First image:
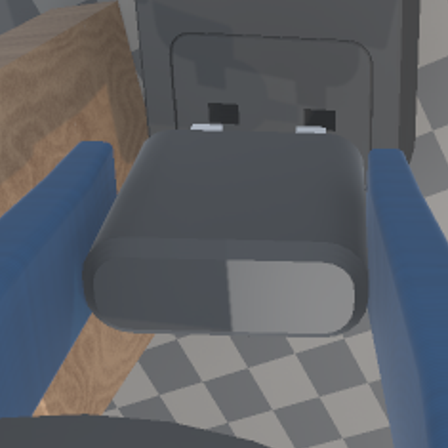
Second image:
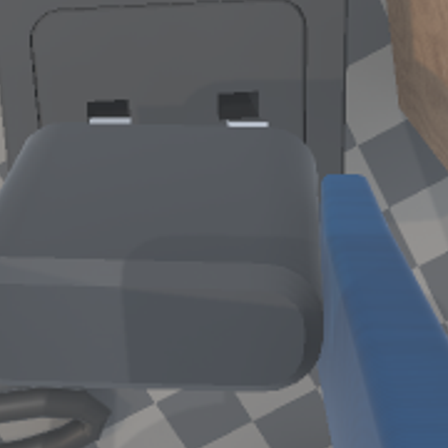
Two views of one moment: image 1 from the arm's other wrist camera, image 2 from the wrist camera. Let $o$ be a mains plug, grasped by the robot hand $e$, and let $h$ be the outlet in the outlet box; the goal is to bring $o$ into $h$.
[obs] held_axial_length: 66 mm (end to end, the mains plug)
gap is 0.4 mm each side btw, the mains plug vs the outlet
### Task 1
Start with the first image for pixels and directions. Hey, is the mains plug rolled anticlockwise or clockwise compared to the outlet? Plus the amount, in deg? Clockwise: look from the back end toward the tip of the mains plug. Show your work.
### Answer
Across its tip, its midline runs from (193, 131) to (326, 135)
Matched to the outlet, that would run from (193, 133) to (326, 133)
So it's rolled about 2° clockwise
Final answer: Clockwise, 2°
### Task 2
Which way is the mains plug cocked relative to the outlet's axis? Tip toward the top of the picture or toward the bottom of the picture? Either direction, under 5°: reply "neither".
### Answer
neither
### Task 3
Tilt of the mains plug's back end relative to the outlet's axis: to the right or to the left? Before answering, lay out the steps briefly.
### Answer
Tip at (259, 133)
50 mm back along its center line: (235, 246)
If it were straight, that would be at (180, 241)
The difference has a component of 53.5 px to the right
At about 5.8 px/mm, that's 53.5 / 5.8 = 9.2 mm
Its back end leans asin(9.2 / 50) = 11° that way, so its tip points to the left
Final answer: Right
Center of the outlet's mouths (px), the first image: (271, 116)
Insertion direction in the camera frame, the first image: [0.19, -0.44, 0.88]
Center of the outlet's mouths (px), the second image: (174, 109)
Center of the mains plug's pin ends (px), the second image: (179, 130)
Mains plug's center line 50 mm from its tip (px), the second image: (147, 272)
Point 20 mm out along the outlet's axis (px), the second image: (187, 154)
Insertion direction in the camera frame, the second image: [-0.18, -0.46, 0.87]
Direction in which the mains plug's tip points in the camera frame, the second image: [0.01, -0.46, 0.89]
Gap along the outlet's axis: 10.1 mm
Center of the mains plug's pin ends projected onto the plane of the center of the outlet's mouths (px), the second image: (173, 109)
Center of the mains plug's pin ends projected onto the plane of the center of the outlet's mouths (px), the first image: (271, 117)
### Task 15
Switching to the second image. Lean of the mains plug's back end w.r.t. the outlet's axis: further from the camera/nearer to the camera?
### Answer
Nearer
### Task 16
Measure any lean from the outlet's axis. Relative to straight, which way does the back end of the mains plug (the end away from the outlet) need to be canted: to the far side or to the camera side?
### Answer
Far side
